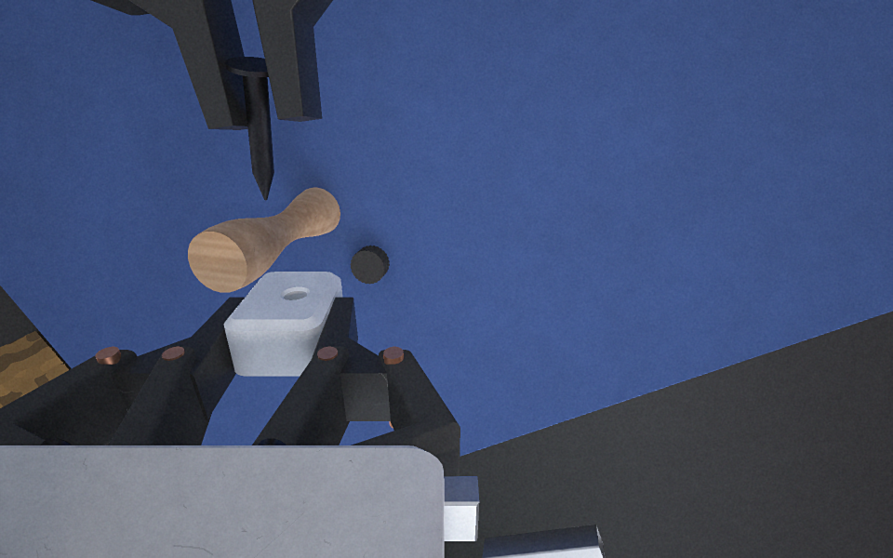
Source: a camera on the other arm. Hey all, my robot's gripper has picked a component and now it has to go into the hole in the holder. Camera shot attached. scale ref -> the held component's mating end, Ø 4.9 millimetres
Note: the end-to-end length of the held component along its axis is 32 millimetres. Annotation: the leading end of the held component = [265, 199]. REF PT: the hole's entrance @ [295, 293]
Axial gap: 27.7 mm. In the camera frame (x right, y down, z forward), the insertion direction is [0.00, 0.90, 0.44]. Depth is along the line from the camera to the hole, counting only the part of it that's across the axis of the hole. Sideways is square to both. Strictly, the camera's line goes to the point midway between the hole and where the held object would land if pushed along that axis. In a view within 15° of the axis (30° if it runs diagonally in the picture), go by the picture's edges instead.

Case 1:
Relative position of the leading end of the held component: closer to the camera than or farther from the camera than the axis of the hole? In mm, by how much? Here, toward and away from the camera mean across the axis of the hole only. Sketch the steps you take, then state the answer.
Tip at [265, 199], hole at [295, 293]
Gap along the axis ≈ 27.7 mm
Pushed straight in, it lands at [282, 298]
Its miss has a component of 2.9 px closer to the camera
Scale that way ≈ 1.62 px/mm
Offset = 2.9 / 1.62 = 1.8 mm
So: 1.8 mm closer
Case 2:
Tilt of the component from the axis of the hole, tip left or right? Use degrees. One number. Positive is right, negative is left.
-4
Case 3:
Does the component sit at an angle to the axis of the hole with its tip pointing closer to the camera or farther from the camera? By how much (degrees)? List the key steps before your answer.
If it were straight, the component would be seen about 75° from end-on
It's seen about 61° from end-on
Its rear end leans 75 - 61 = 14° closer to the camera, so its tip points farther from the camera
So: 14° farther
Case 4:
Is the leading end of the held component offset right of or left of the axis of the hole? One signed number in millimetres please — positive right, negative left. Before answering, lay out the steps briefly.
Tip at [265, 199], hole at [295, 293]
Gap along the axis ≈ 27.7 mm
Pushed straight in, it lands at [282, 298]
Its miss has a component of 12.9 px left
Scale that way ≈ 3.83 px/mm
Offset = 12.9 / 3.83 = 3.4 mm
So: -3.4
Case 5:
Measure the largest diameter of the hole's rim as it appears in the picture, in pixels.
24
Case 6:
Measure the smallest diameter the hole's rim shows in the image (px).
10
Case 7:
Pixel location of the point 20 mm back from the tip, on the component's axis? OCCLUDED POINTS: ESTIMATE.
[258, 119]
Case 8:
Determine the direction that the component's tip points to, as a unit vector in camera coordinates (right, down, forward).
[-0.16, 0.78, 0.60]
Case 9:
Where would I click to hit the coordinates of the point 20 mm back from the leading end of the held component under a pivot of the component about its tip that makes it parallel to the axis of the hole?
[250, 114]
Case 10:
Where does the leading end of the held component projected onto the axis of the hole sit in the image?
[279, 196]
